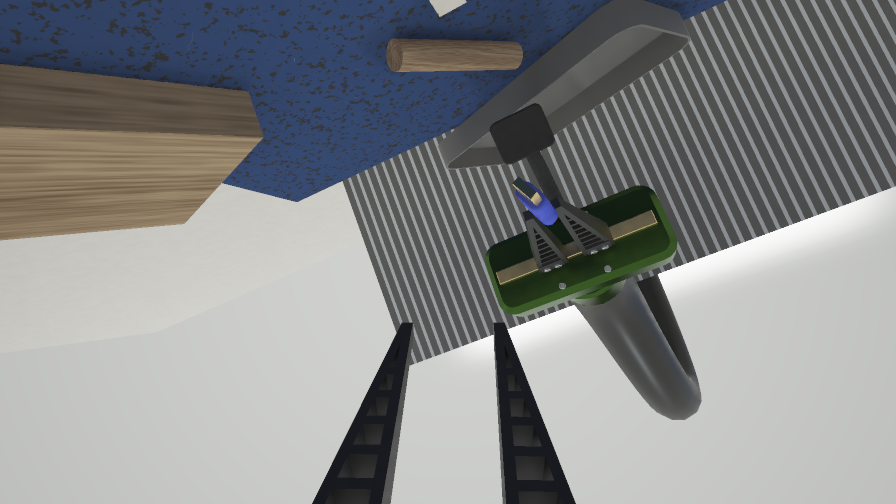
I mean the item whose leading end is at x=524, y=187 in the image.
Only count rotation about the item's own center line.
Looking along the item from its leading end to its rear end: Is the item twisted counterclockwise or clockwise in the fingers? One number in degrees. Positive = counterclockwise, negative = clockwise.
26
